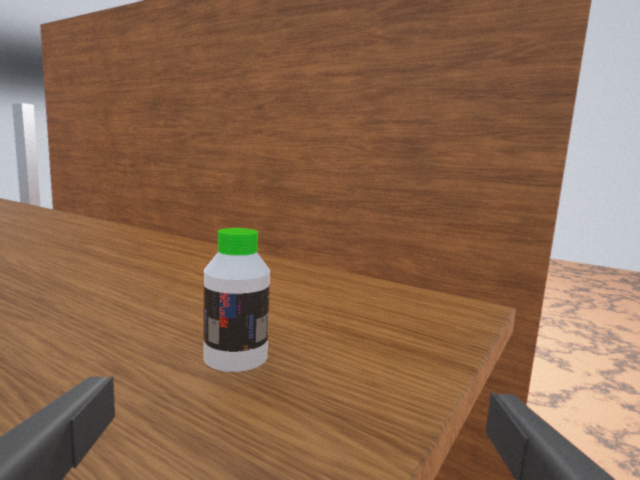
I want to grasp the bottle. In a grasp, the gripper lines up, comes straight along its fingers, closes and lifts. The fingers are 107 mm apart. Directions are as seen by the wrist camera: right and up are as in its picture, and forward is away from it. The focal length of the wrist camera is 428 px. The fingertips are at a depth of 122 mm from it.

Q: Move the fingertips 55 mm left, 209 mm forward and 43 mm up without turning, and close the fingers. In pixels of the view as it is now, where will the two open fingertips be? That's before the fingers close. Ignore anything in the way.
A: [173, 241] and [312, 248]

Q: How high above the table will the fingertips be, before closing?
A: 81 mm

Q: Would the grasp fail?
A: No.

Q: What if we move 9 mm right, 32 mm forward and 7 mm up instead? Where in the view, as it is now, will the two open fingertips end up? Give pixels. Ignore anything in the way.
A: [183, 345] and [478, 358]

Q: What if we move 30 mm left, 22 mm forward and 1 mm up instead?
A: [55, 369] and [373, 382]

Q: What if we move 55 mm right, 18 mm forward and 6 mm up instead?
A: [308, 357] and [631, 371]

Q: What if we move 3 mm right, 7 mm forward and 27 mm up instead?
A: [133, 299] and [487, 315]

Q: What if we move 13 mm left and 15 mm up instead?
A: [67, 342] and [442, 359]

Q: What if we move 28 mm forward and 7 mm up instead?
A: [153, 345] and [456, 358]

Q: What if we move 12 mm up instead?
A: [114, 355] and [487, 372]
